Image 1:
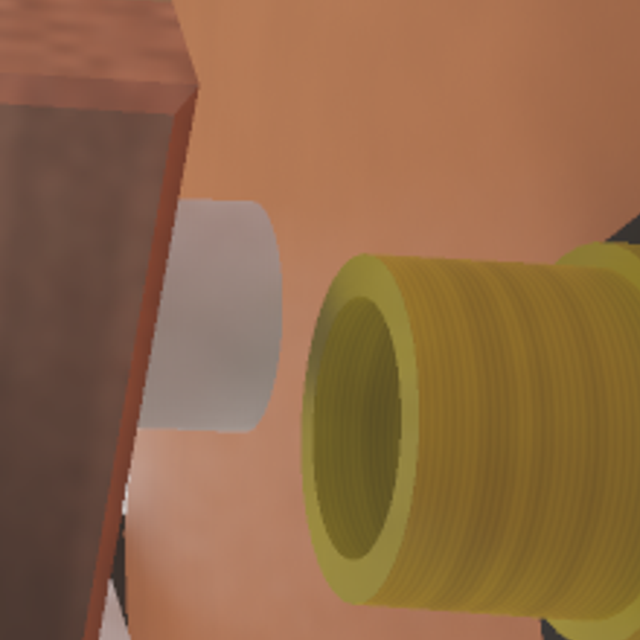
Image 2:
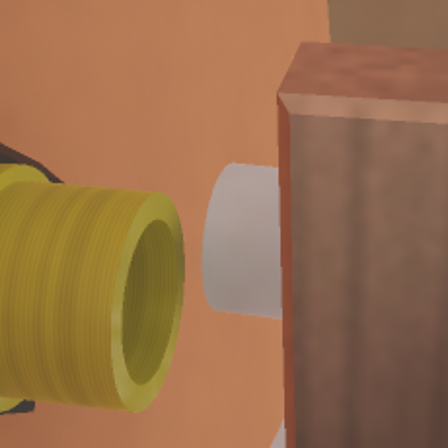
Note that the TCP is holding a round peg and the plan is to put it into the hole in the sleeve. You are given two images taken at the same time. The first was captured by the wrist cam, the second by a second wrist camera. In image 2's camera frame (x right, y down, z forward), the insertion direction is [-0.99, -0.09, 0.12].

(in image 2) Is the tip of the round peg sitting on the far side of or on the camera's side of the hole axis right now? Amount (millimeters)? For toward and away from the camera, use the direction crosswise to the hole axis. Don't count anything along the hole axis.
14.0 mm to the far side
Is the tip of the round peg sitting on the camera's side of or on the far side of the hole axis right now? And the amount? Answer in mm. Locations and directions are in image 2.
14.0 mm to the far side
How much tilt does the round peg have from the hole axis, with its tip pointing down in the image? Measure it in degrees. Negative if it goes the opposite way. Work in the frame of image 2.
-1.4
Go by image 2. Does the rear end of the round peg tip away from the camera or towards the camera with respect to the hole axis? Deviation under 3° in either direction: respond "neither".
neither
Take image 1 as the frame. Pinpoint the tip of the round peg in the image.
[245, 316]
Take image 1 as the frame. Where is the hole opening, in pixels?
[353, 427]
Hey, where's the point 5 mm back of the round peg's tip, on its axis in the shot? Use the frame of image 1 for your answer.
[190, 314]
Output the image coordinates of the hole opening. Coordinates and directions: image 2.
[151, 301]
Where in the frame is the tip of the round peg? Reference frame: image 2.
[226, 236]
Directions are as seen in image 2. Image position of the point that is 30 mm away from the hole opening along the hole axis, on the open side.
[382, 325]
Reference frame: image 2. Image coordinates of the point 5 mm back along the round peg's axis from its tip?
[260, 240]
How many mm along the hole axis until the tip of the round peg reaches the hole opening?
5.4 mm
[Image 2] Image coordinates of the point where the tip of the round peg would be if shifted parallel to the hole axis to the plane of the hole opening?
[189, 233]
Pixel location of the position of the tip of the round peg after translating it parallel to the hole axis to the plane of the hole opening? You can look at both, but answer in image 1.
[305, 320]
